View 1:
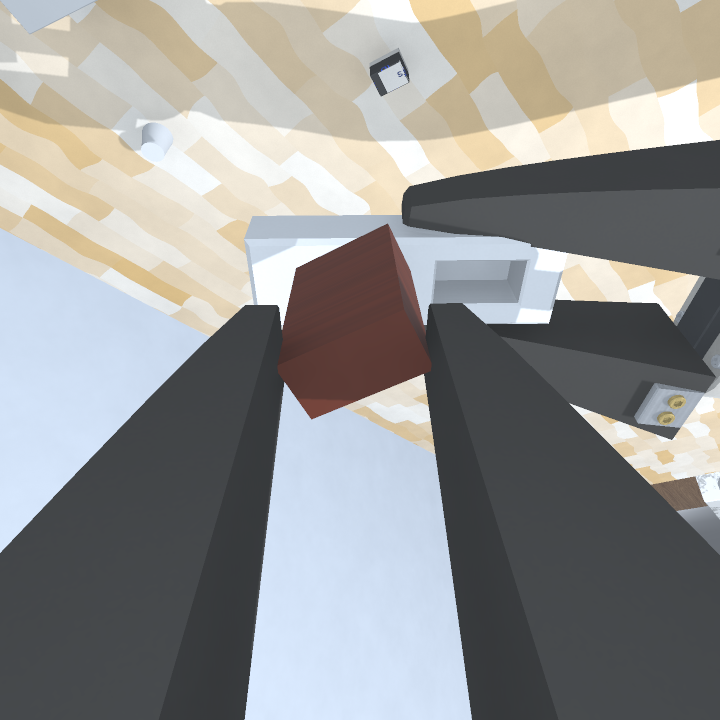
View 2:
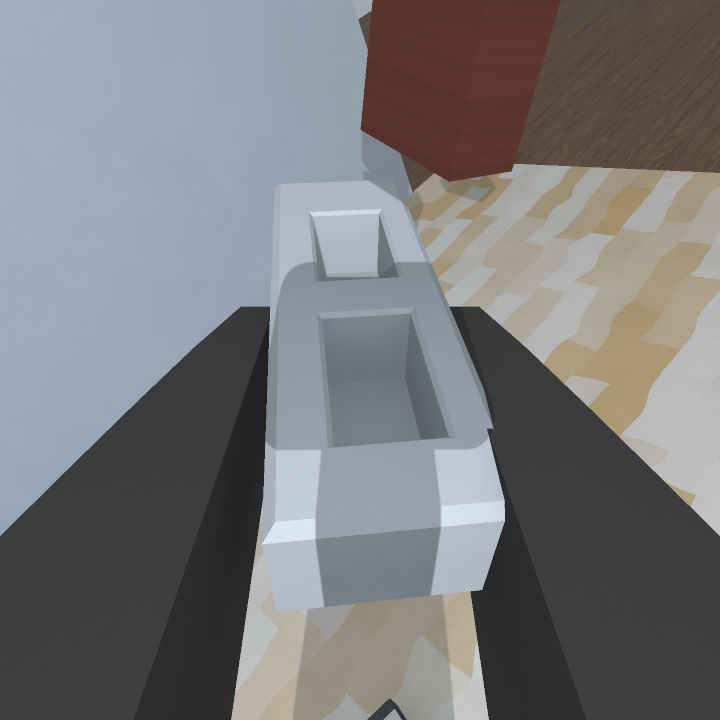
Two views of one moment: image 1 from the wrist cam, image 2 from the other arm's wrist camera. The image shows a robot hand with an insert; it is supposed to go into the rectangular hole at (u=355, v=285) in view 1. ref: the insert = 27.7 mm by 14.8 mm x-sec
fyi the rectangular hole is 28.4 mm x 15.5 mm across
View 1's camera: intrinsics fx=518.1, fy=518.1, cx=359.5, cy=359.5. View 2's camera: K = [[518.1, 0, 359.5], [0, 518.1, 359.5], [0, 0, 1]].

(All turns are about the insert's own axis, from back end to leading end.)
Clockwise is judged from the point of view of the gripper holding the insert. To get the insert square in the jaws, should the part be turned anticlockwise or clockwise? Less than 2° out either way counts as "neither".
clockwise
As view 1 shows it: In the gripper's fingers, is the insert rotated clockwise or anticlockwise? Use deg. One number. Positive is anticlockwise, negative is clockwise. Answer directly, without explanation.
26
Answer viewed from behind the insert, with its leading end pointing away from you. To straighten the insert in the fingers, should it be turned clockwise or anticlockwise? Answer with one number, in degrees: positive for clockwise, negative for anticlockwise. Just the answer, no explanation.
26
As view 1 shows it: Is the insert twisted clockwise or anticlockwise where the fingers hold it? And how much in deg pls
26° anticlockwise
